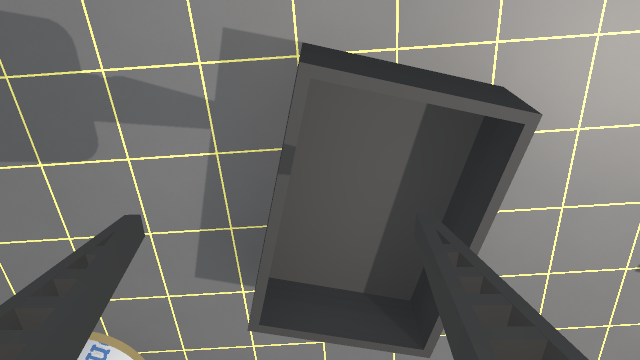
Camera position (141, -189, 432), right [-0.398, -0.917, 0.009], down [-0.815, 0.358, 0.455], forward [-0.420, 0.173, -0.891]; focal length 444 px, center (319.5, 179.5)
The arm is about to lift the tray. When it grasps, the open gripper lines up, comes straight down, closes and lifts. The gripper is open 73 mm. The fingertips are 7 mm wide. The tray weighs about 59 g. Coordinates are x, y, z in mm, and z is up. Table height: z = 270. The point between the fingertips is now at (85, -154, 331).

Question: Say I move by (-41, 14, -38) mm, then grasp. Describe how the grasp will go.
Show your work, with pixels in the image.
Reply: Open fingertips: (205, 266) and (392, 265)
Their height above the table: 23 mm
Way in: clear.
The fingers overlap it by 9 mm from their tips.
Width at the pads: 4 mm
Once gripped, the pads press on it head-on.
Weight: about 59 g
Center of mass: (369, 206), 46 mm horizontally from the middle of where it's gripped
The pads can hold that.
Answer: It's held firmly, and lifts cleanly.

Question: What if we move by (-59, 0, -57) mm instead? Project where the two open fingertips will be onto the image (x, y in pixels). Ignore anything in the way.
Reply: (263, 257) and (430, 256)

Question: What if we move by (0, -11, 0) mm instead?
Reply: (177, 211) and (453, 210)
